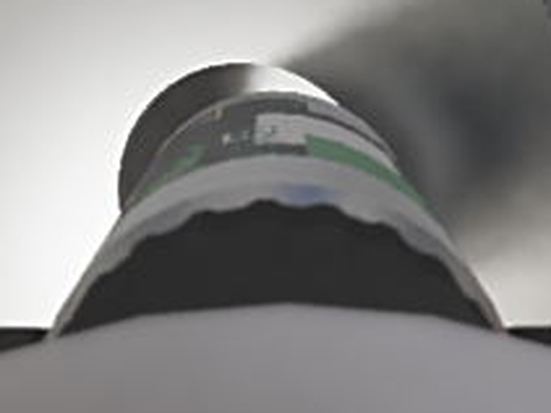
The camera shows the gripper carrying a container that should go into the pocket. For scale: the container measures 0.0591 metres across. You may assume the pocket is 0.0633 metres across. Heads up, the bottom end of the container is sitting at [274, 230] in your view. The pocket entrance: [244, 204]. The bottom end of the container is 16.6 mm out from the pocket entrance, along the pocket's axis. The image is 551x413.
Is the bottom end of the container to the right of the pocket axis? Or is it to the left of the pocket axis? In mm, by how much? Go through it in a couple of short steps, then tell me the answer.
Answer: Leading end at [274, 230], pocket at [244, 204]
Gap along the axis ≈ 16.6 mm
Pushed straight in, it lands at [295, 213]
Its miss has a component of 51.2 px right
Scale that way ≈ 4.23 px/mm
Offset = 51.2 / 4.23 = 12.1 mm
Final answer: Right, 12.1 mm
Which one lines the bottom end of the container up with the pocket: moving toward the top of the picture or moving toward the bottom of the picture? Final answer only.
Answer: Up
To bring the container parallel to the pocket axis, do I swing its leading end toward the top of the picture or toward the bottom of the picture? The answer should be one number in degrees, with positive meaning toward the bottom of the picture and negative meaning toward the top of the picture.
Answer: -2
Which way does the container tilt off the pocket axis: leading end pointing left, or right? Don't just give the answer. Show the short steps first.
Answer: Leading end at [274, 230]
50 mm back along its center line: [275, 290]
If it were straight, that would be at [193, 297]
The difference has a component of 78.5 px right
At about 5.5 px/mm, that's 78.5 / 5.5 = 14.3 mm
Its back end leans asin(14.3 / 50) = 17° that way, so its leading end points left
Final answer: Left
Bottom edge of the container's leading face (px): [274, 353]
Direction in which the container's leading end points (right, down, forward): [0.00, -0.29, 0.96]
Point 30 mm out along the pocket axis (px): [199, 235]
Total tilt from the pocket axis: 17 degrees
